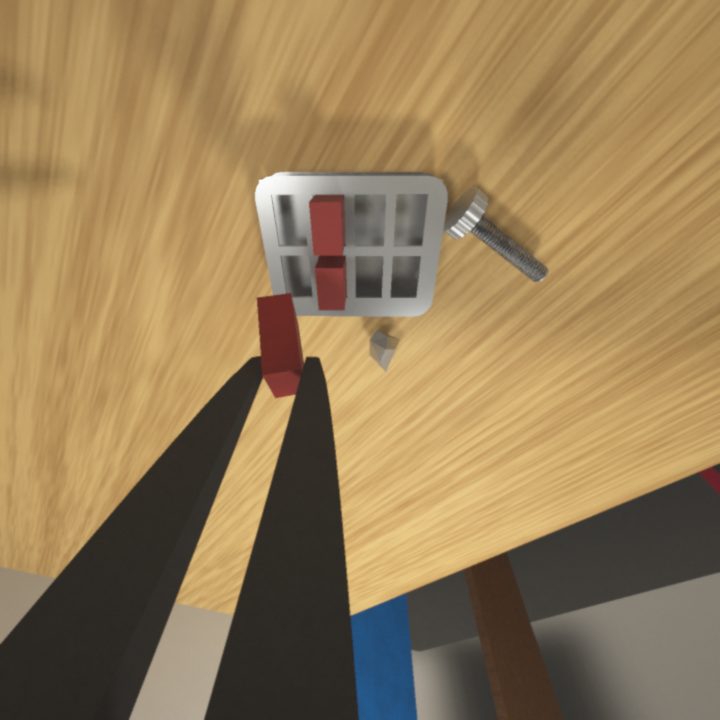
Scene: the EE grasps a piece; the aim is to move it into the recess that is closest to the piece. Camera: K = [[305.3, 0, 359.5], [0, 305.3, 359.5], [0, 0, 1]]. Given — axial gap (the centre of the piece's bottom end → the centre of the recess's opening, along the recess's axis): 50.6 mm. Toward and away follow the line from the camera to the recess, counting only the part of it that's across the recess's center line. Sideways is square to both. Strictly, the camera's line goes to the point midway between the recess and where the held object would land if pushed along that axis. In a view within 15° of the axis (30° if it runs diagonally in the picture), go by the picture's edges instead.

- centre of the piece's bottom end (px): x=279, y=311
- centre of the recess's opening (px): x=297, y=277
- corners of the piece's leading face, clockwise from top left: x=256, y=297, x=291, y=292, x=298, y=324, x=269, y=328
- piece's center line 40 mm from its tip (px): x=286, y=380
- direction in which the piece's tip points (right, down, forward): [-0.21, -0.87, 0.45]
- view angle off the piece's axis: 52 degrees
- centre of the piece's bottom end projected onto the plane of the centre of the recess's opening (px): x=296, y=276
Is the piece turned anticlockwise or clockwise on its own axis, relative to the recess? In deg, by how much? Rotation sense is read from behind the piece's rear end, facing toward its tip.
0 degrees
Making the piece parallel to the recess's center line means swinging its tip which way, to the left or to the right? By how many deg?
right, 24 degrees
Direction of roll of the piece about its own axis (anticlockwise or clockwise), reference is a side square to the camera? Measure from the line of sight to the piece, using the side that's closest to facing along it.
anticlockwise
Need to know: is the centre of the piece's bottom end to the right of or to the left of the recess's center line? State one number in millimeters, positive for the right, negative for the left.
-0.8
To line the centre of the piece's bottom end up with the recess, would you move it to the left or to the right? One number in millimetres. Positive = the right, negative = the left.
+0.8
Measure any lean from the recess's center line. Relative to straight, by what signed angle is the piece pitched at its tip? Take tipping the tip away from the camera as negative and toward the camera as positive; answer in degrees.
+17°
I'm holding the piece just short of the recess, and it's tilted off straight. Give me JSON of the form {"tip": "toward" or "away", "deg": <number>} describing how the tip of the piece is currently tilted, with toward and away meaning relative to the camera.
{"tip": "toward", "deg": 17}
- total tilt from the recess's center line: 29 degrees
